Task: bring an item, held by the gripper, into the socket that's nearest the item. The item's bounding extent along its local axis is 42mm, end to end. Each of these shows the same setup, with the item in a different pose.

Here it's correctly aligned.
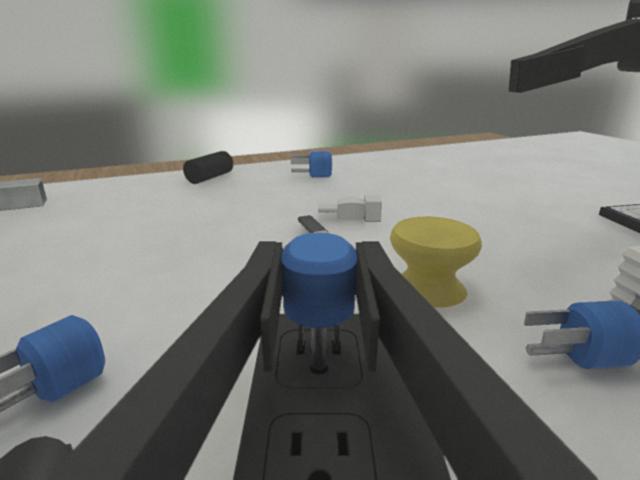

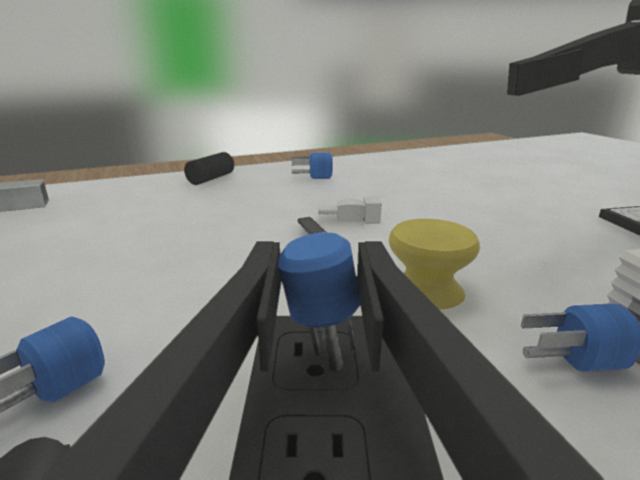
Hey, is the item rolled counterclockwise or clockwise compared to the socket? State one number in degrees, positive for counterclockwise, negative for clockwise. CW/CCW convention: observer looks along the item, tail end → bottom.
0.3

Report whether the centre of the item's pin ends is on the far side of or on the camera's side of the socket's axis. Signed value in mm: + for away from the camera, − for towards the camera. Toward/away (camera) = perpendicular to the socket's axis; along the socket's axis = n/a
-2.7

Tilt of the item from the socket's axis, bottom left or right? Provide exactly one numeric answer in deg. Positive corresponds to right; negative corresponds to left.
10.8

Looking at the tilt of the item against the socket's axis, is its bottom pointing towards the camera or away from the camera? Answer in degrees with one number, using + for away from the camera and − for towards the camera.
-3.4

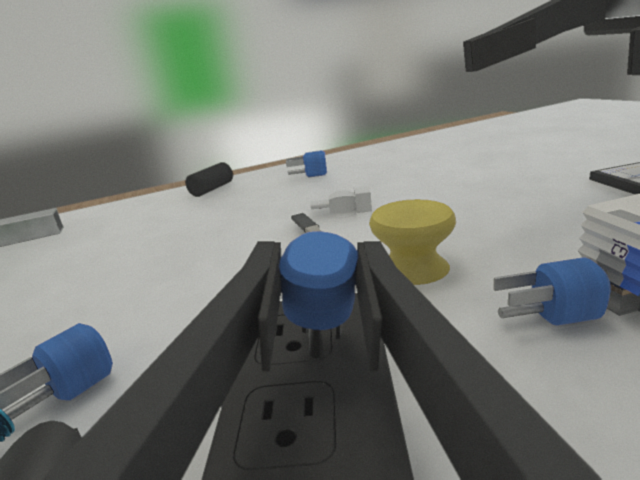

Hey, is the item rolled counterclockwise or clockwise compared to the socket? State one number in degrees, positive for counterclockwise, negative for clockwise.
-13.7

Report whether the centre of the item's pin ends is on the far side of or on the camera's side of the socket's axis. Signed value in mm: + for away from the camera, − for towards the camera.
-8.2

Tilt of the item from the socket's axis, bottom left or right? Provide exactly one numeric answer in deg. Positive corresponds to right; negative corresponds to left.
-4.9

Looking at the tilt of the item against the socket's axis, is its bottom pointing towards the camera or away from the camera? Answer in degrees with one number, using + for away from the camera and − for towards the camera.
14.2

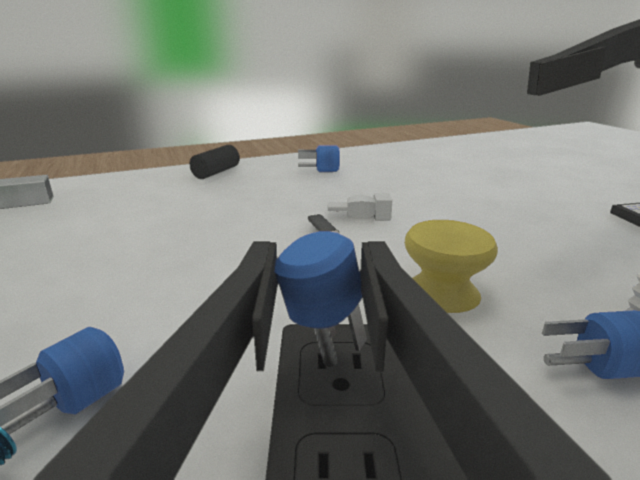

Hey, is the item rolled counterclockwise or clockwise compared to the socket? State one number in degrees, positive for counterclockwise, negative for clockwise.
-31.5

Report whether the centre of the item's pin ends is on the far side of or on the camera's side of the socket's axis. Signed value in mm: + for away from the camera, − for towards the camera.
3.2

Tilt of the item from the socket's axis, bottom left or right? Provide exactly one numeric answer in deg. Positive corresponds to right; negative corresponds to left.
13.0

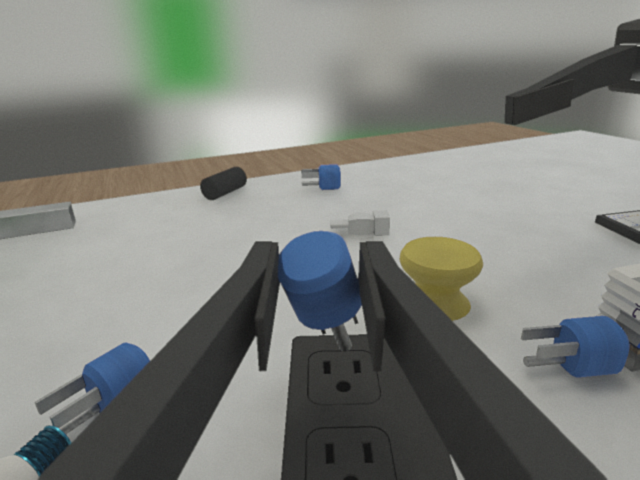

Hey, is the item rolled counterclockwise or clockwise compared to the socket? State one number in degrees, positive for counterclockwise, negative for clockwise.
7.7

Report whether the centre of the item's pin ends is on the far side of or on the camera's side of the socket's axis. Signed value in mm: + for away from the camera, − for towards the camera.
-6.3

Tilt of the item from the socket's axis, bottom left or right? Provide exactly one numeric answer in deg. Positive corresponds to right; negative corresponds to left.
13.3

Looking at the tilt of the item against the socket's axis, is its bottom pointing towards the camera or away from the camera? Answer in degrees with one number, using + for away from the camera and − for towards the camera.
16.8
